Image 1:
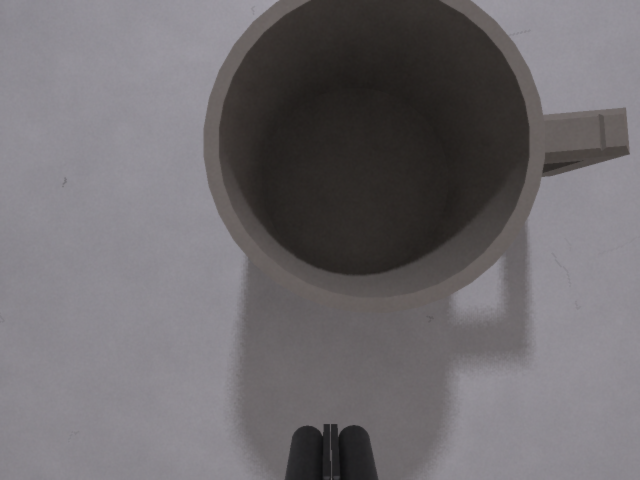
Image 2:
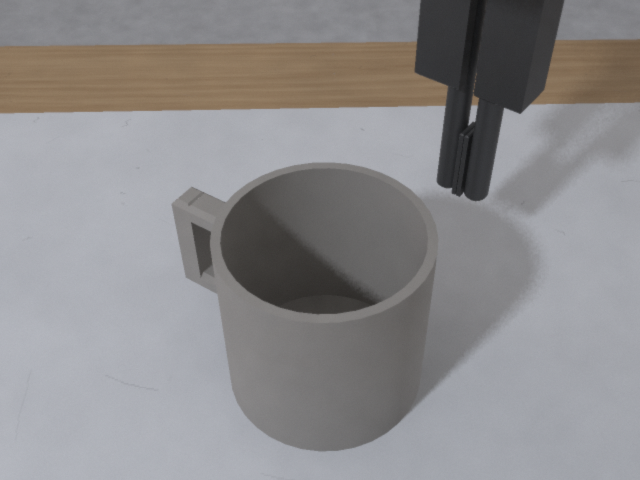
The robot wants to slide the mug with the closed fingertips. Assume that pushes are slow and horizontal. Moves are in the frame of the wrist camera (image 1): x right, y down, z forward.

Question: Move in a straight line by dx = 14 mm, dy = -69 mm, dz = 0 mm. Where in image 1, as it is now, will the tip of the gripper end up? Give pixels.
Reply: (378, 207)

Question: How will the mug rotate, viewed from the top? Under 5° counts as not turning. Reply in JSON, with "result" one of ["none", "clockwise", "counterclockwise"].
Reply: {"result": "none"}
